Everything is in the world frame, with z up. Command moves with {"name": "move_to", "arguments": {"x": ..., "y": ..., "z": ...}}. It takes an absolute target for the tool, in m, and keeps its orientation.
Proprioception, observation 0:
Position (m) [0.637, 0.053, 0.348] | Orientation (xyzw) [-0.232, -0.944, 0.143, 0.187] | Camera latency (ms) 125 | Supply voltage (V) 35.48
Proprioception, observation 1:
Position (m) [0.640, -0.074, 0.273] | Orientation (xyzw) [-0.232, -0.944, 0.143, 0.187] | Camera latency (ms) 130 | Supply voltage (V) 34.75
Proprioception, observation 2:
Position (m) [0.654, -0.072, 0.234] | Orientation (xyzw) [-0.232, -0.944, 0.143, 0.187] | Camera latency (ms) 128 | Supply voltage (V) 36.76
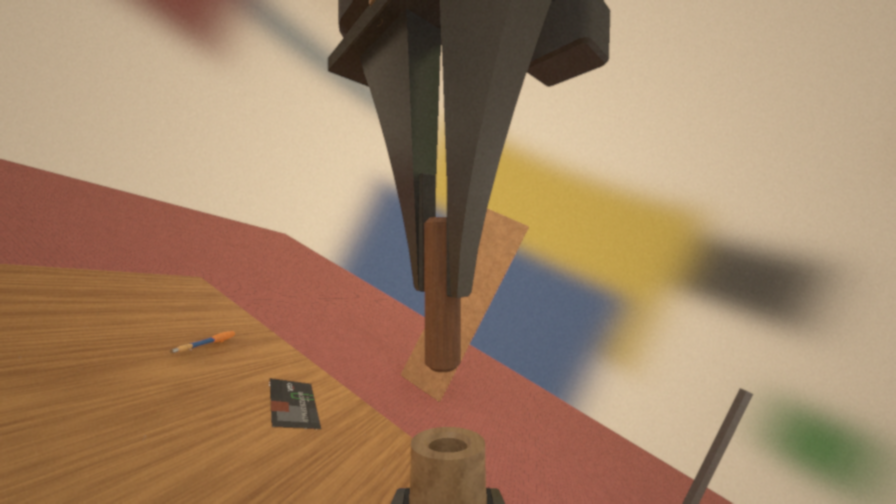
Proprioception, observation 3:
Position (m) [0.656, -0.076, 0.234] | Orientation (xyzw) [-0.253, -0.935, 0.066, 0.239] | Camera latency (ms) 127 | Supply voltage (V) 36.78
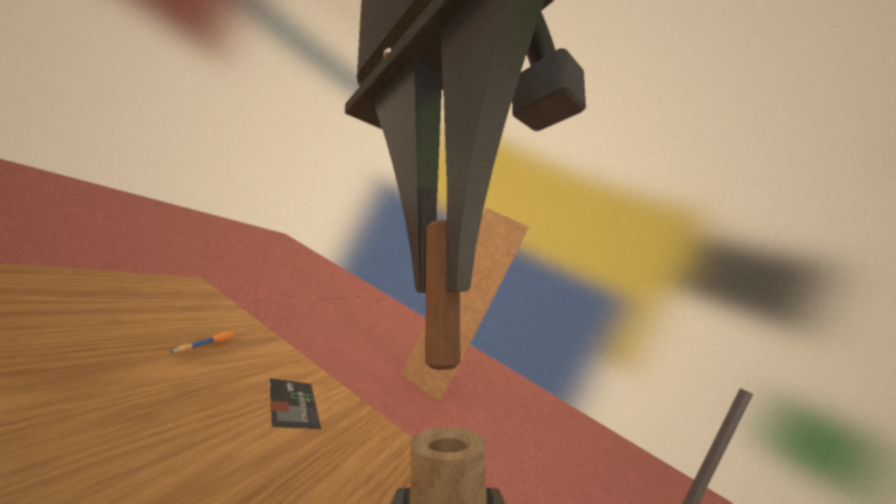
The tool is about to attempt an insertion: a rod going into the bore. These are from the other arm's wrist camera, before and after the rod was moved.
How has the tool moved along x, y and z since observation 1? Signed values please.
[0.016, -0.002, -0.039]
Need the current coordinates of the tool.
[0.656, -0.076, 0.234]
